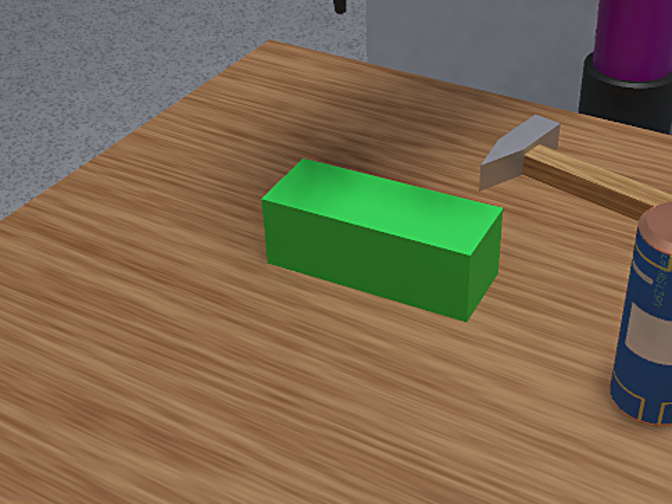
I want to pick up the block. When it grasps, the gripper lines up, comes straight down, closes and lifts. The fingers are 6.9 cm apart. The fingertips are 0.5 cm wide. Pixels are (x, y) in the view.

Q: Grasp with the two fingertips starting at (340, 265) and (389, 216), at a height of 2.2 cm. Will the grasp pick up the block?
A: Yes
